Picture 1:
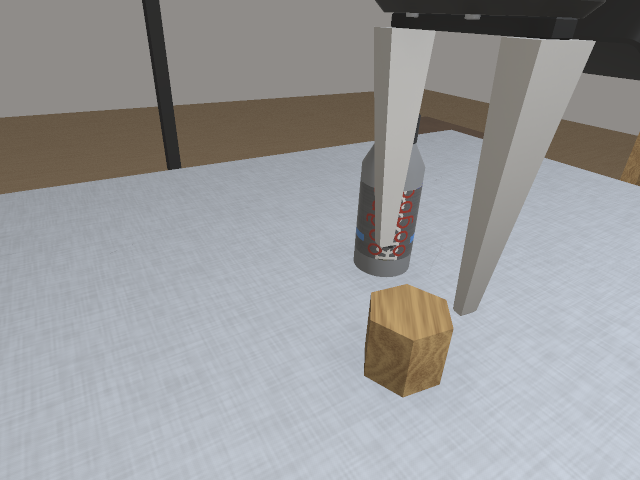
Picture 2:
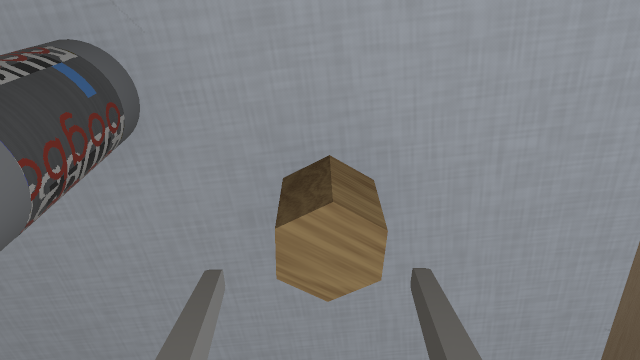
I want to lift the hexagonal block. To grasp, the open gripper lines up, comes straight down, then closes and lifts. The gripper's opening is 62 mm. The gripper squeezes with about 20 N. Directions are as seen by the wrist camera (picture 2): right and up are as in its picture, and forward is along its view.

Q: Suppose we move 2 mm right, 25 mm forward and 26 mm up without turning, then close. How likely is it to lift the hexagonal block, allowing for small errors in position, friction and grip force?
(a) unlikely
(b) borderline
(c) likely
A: b
